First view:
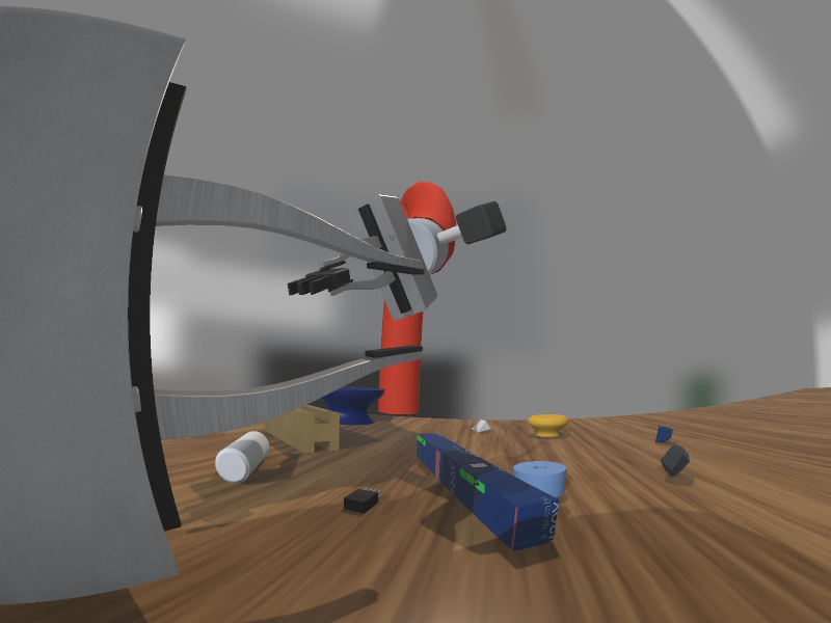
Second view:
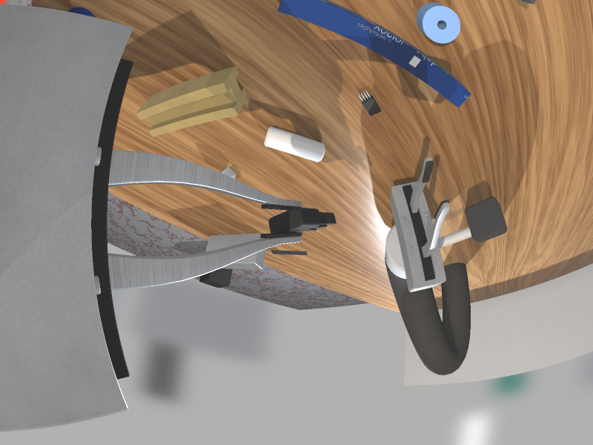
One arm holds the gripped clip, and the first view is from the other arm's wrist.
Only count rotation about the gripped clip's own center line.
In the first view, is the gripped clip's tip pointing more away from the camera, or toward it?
Toward
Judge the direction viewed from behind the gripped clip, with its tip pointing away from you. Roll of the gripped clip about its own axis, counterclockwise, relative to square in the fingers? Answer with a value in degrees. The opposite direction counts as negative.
18
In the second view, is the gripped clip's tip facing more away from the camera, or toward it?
Away
